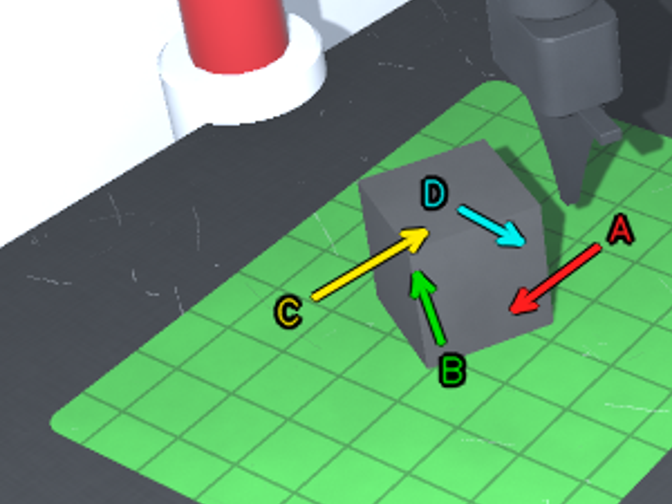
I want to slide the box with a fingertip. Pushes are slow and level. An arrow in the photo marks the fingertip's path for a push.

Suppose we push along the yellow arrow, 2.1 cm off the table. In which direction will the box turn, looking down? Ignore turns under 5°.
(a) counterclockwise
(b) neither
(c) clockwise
c
